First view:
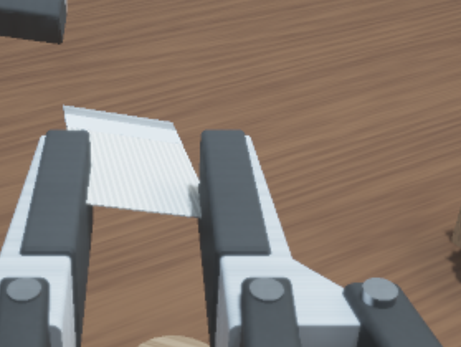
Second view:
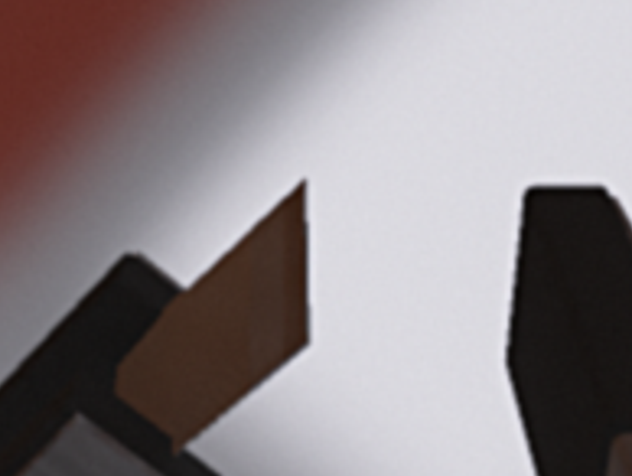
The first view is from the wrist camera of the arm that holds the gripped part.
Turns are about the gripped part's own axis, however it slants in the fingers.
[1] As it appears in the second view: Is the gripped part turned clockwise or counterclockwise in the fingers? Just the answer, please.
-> counterclockwise
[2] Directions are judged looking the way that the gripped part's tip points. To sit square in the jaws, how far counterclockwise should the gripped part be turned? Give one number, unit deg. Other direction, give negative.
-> 15
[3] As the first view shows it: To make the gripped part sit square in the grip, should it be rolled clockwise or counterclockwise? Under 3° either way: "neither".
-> counterclockwise
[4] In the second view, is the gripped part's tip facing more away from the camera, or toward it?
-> toward
